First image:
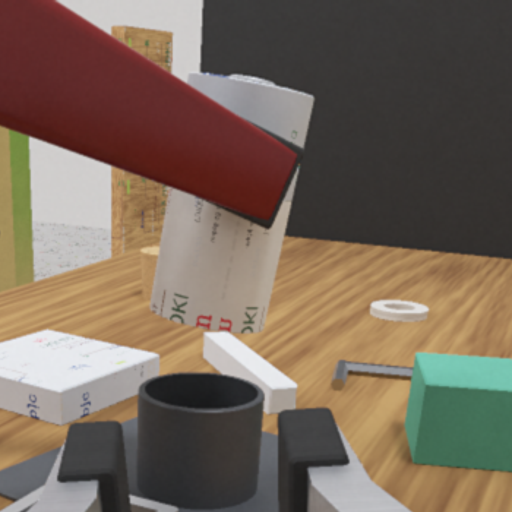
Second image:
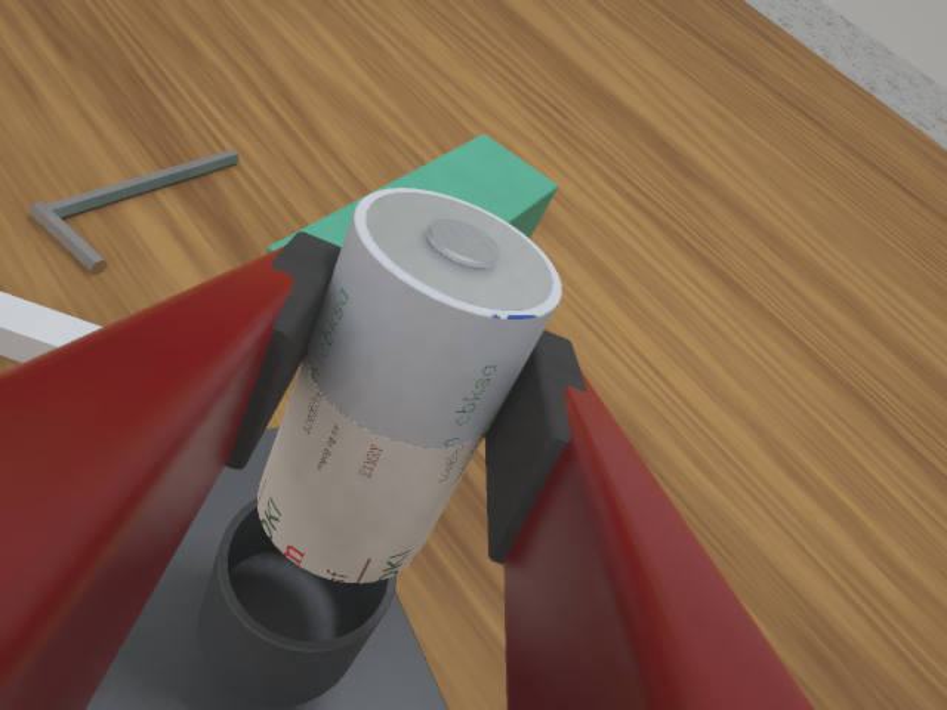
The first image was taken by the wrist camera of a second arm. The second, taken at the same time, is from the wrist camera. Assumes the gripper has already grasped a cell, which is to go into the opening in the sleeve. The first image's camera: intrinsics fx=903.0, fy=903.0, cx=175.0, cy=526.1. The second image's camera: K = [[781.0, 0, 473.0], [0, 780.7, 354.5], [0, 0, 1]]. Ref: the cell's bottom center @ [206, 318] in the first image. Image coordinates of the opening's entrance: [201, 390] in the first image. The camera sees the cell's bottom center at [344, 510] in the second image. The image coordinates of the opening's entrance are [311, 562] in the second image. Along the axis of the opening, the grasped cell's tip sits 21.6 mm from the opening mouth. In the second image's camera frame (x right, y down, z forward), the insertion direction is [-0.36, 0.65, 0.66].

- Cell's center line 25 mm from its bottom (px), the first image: [223, 228]
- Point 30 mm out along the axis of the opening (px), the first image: [206, 287]
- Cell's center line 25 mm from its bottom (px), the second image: [385, 417]
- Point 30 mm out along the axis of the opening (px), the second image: [348, 484]
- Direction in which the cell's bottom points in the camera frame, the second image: [-0.38, 0.75, 0.55]
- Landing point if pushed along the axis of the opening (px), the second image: [317, 564]
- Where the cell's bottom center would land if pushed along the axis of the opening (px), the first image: [202, 391]
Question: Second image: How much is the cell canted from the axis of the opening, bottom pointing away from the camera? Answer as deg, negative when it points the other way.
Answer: -9
